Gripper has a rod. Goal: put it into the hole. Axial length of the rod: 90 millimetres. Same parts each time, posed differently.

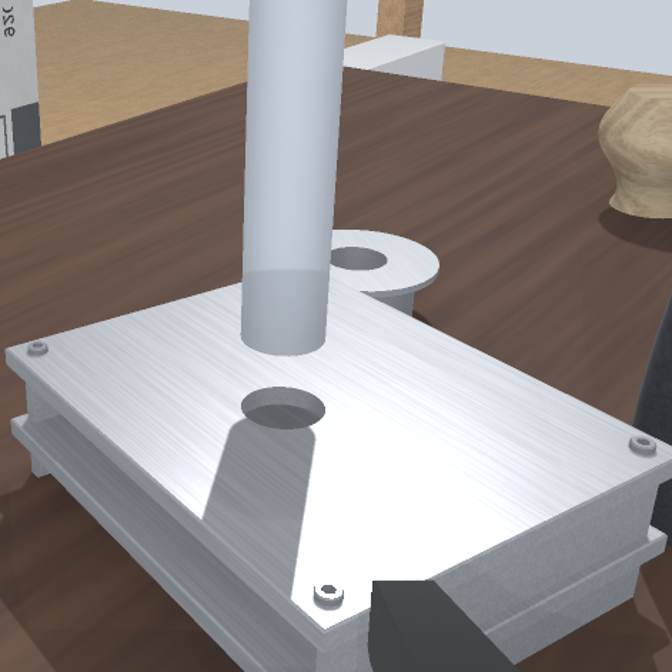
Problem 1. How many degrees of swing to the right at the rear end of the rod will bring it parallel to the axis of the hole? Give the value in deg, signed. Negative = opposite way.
0
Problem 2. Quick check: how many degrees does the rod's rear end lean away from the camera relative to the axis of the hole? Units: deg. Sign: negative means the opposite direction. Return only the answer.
0
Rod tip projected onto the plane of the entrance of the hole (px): [279, 401]
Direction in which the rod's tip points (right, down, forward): [0.02, 0.90, 0.43]

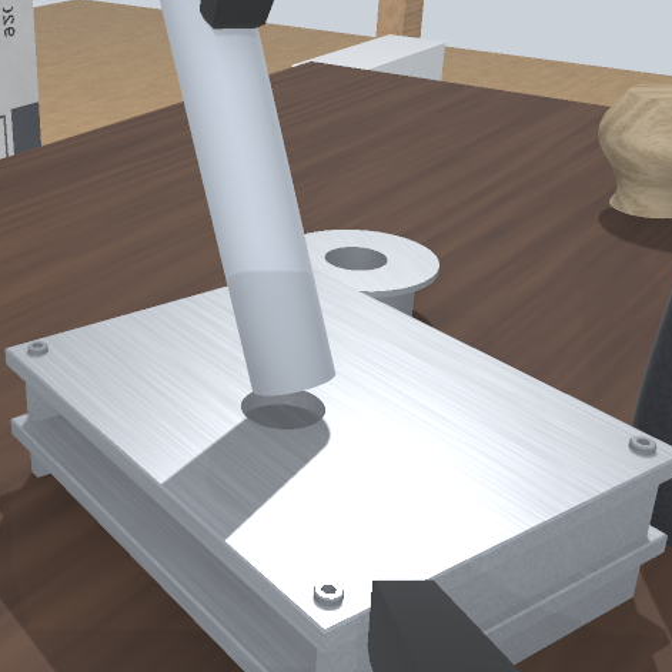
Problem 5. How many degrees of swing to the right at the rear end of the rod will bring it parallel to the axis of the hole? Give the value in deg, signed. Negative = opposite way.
15
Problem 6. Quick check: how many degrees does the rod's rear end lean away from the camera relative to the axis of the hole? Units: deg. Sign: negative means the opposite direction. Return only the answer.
15
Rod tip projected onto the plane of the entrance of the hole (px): [292, 412]
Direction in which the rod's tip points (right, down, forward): [0.24, 0.96, 0.14]

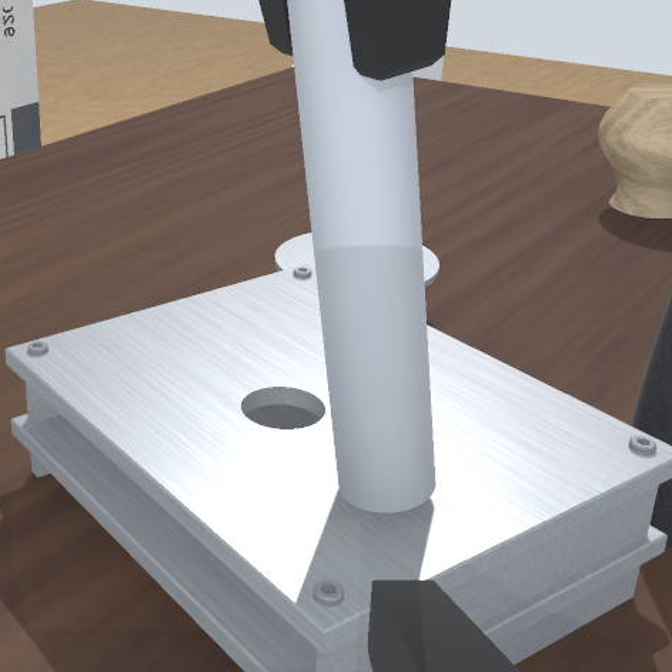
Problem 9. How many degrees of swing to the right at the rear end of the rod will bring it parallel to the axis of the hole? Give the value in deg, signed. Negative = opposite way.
8
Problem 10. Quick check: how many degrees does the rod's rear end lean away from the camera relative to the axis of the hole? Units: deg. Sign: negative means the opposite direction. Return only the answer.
-3
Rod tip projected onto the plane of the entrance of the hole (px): [385, 492]
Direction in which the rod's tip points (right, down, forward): [0.17, 0.88, 0.44]
